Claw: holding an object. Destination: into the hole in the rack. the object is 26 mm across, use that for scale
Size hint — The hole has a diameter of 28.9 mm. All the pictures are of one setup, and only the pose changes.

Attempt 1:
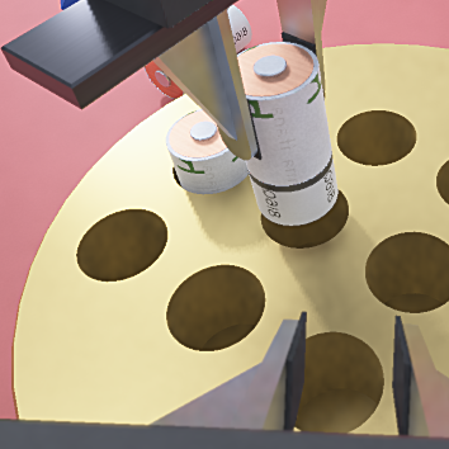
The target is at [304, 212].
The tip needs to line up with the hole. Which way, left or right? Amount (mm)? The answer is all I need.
right, 1.3 mm
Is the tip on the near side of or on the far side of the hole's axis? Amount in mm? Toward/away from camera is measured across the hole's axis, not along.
far side, 1.5 mm
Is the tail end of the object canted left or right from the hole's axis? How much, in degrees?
left, 1 degree
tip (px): [297, 194]
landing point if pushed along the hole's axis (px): [300, 209]
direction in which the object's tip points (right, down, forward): [0.08, 0.73, 0.68]

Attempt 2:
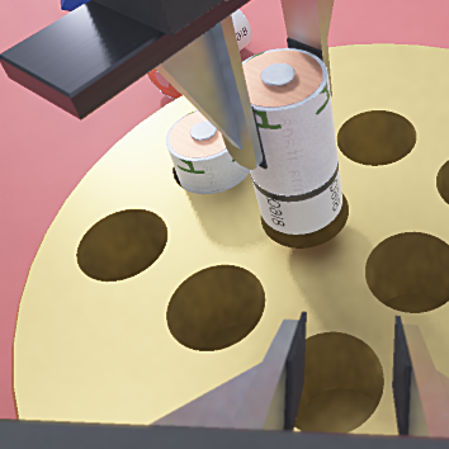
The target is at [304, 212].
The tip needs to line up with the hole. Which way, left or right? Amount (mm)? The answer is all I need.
right, 0.5 mm
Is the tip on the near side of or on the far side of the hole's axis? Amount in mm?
near side, 3.0 mm
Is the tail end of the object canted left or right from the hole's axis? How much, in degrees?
0 degrees
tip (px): [301, 202]
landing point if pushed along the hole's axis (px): [304, 219]
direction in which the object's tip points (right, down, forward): [0.06, 0.71, 0.70]

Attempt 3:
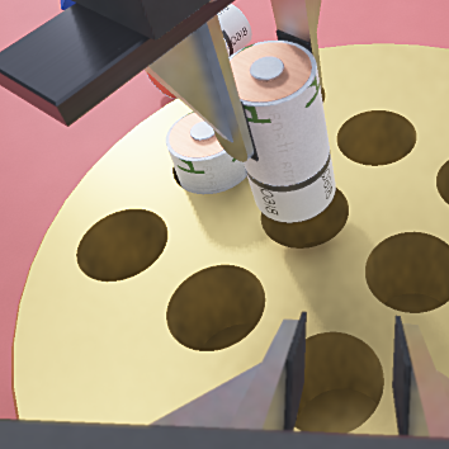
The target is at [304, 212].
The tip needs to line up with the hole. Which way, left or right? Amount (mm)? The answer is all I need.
right, 1.8 mm
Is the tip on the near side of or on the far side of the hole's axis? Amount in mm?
far side, 1.9 mm
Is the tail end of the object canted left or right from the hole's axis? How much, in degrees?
left, 1 degree
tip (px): [294, 189]
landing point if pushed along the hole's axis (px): [298, 209]
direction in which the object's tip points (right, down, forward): [0.07, 0.67, 0.74]

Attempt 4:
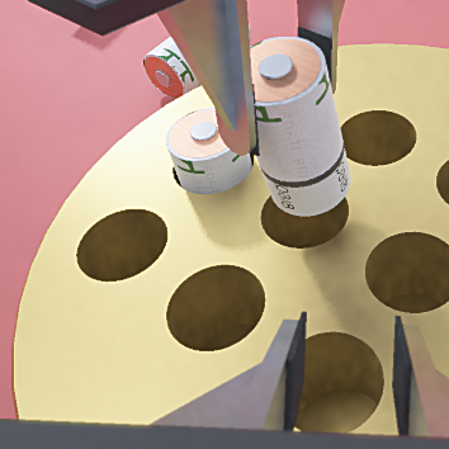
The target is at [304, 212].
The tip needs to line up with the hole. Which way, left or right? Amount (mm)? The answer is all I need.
left, 3.4 mm
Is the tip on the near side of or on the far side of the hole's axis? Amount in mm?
far side, 2.5 mm
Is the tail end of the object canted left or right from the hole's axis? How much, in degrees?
left, 4 degrees
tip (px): [310, 182]
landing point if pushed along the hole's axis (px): [314, 204]
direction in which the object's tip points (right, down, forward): [0.12, 0.64, 0.76]

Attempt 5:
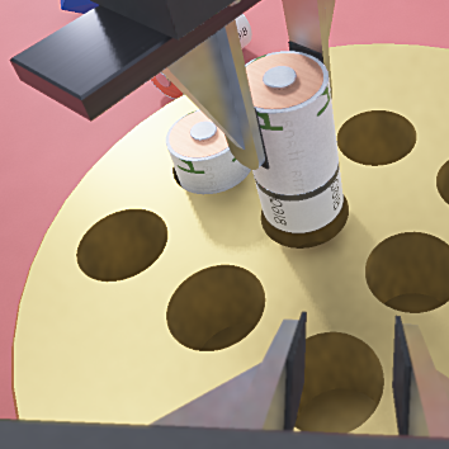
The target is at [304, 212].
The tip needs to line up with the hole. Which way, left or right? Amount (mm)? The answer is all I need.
0.0 mm
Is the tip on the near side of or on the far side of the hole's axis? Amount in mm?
0.0 mm
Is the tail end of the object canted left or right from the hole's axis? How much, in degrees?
0 degrees
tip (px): [302, 201]
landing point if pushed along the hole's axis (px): [304, 212]
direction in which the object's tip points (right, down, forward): [0.06, 0.71, 0.70]

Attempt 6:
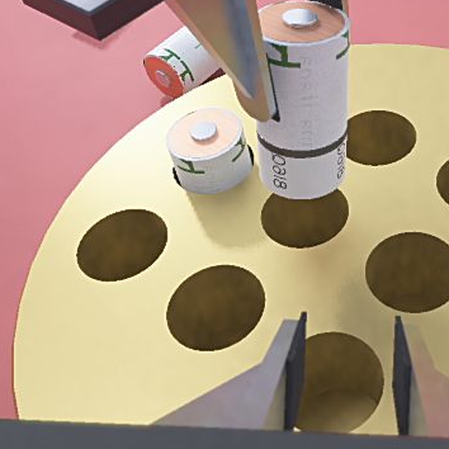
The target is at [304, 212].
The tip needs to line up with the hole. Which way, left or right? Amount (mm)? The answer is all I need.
left, 1.6 mm
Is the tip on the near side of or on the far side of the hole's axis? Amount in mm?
near side, 1.8 mm
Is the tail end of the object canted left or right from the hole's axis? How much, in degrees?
right, 7 degrees
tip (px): [302, 171]
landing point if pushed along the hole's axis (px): [310, 215]
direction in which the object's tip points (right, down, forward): [-0.03, 0.80, 0.60]

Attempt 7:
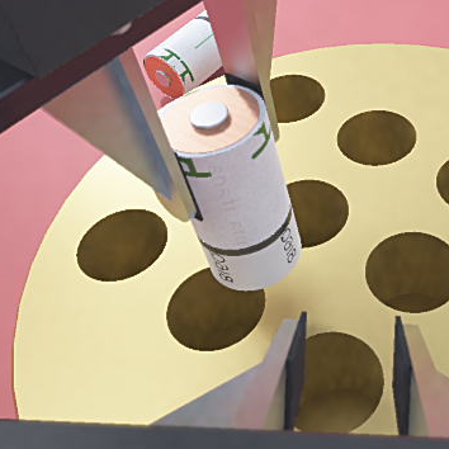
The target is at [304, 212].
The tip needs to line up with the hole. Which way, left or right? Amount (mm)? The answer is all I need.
right, 17.0 mm
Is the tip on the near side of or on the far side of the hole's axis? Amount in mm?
near side, 23.2 mm
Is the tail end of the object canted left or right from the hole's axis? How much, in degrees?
left, 2 degrees
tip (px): [255, 252]
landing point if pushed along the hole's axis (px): [264, 283]
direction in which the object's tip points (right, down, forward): [0.11, 0.73, 0.67]
